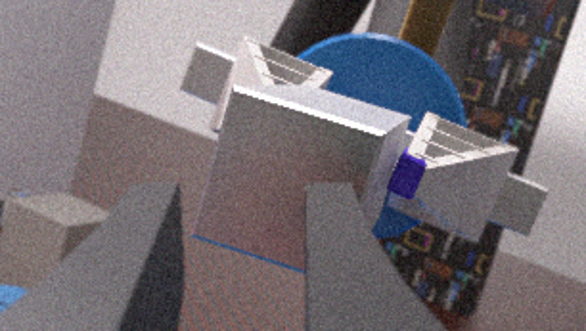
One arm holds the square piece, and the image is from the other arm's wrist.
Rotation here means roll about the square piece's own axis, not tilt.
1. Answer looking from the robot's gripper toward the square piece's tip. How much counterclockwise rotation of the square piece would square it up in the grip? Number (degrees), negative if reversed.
6

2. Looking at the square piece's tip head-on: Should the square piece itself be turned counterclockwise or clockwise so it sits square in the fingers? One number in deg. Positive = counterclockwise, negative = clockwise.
-6

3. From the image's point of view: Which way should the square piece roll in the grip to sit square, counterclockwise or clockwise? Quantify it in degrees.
Clockwise, 6°
